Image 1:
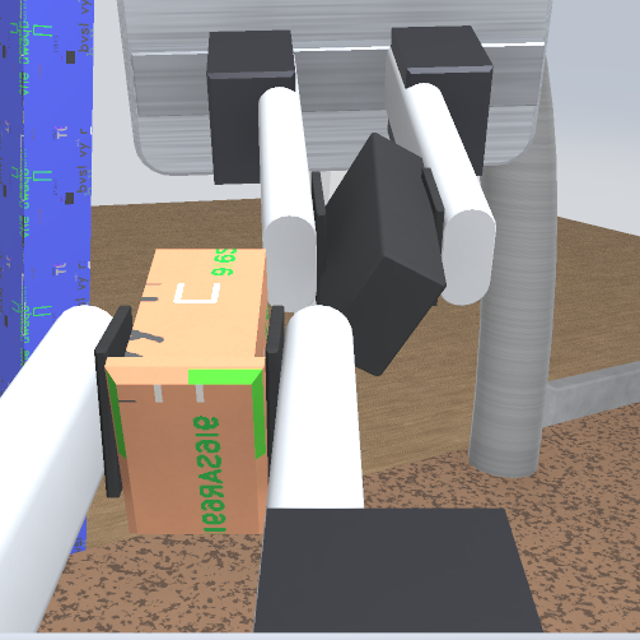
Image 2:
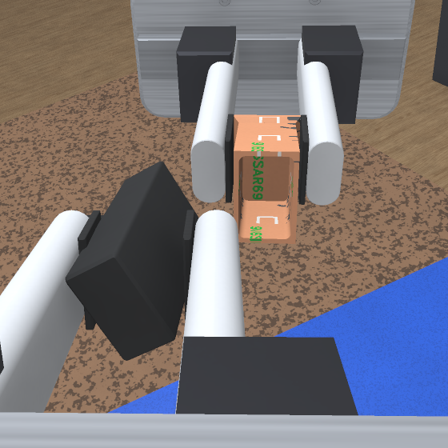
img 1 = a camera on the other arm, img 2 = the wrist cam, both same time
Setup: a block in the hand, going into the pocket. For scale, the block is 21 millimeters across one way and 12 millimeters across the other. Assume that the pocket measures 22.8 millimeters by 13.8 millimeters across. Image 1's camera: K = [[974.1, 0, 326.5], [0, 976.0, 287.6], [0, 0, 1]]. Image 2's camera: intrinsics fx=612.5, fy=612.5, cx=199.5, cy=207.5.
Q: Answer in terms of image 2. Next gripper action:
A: Roll the block 30° clockwise, as seen from its back end. Shift the block 25.2 mm right and 6.5 mm closer to the camera. Then guide it straight in.
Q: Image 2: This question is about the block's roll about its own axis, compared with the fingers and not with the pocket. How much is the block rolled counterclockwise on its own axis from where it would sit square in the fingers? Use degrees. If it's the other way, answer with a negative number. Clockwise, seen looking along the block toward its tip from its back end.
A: 30
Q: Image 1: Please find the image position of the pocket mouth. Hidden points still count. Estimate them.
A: [216, 319]
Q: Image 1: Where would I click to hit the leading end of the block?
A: [381, 318]
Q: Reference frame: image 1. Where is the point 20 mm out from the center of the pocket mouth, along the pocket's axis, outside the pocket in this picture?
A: [227, 255]
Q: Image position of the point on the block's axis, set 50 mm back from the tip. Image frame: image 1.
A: [371, 186]
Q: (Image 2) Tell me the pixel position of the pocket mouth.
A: [265, 198]
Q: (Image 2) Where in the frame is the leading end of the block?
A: [164, 203]
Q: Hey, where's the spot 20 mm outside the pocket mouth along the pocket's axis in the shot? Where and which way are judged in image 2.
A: [264, 230]
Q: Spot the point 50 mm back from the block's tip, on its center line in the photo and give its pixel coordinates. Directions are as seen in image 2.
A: [120, 309]
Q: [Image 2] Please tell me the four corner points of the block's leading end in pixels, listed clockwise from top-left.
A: [126, 181], [161, 162], [201, 224], [167, 242]
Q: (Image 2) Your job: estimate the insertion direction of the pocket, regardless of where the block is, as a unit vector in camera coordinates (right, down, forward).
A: [0.10, -0.38, 0.92]
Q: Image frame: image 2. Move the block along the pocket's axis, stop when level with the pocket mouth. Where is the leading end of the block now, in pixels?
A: [165, 200]
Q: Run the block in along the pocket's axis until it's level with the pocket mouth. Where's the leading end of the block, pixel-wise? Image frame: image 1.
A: [381, 325]
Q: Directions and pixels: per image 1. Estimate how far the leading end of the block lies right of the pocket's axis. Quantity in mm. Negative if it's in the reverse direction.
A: 26.1
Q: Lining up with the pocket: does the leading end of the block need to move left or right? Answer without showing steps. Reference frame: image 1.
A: Left
